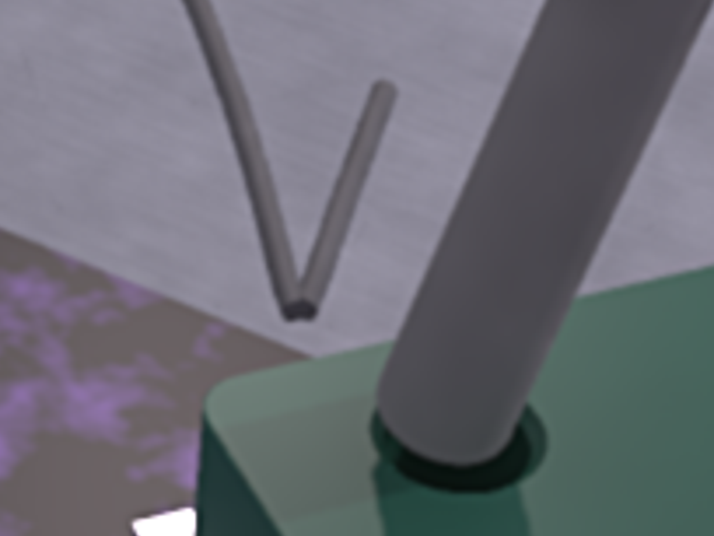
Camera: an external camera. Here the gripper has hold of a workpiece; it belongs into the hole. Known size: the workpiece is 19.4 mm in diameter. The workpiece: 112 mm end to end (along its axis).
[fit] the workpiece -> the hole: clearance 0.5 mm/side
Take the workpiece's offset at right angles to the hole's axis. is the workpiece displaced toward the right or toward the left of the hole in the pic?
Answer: toward the left

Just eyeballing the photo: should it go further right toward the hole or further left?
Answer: It should go further right.

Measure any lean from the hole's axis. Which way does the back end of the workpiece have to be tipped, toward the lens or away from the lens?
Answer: Away from the lens

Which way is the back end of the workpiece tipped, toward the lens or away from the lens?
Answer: Toward the lens

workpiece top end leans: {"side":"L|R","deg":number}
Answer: {"side":"R","deg":12}

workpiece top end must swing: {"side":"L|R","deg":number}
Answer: {"side":"L","deg":12}
